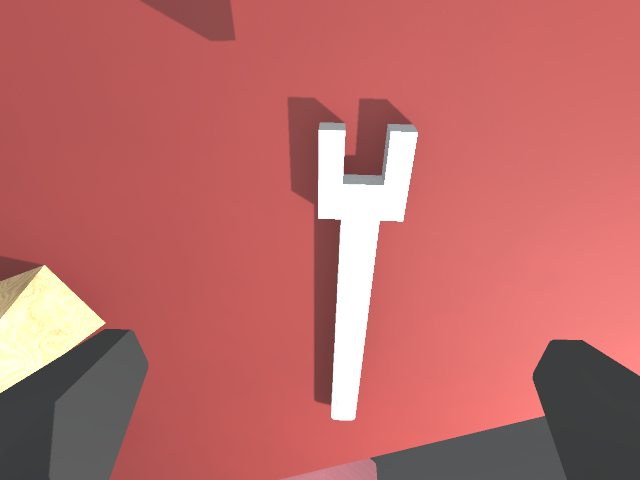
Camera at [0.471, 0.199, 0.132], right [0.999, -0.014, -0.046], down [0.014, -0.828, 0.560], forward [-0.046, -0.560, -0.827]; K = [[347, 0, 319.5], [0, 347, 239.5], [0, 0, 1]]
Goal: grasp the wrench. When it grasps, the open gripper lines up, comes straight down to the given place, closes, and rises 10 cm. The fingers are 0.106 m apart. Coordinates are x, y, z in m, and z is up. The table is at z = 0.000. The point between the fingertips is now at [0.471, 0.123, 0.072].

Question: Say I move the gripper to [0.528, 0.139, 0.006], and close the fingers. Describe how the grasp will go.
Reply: A finger hits the wrench on the way in.

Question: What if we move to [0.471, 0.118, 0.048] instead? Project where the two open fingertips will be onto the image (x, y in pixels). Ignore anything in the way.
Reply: [178, 299] and [500, 305]

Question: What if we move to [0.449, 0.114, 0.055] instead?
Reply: [110, 321] and [434, 328]

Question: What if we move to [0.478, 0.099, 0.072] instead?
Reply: [187, 397] and [539, 409]
